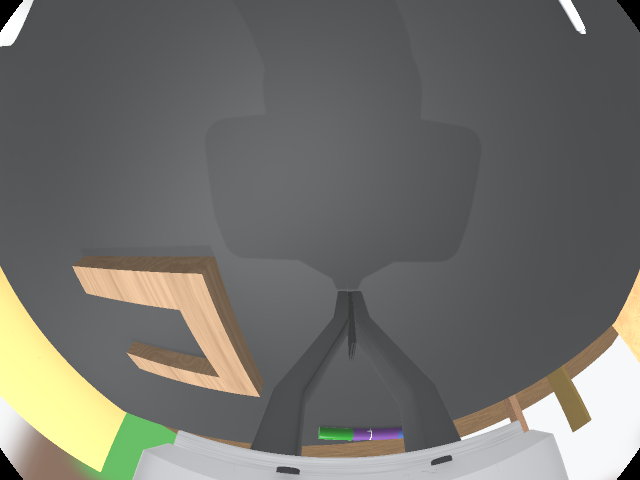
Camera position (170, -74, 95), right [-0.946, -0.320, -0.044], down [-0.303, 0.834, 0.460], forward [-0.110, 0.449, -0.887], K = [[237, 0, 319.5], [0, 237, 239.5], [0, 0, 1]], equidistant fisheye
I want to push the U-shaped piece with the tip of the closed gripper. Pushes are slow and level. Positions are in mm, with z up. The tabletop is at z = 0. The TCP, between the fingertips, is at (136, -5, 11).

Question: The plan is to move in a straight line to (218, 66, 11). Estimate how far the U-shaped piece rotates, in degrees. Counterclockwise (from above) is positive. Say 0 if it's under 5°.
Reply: 0

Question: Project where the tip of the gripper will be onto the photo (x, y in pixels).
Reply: (189, 336)

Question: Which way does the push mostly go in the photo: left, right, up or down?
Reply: left

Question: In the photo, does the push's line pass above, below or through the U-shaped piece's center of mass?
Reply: Through it

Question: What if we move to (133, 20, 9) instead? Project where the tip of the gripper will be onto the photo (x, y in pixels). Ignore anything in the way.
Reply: (335, 331)
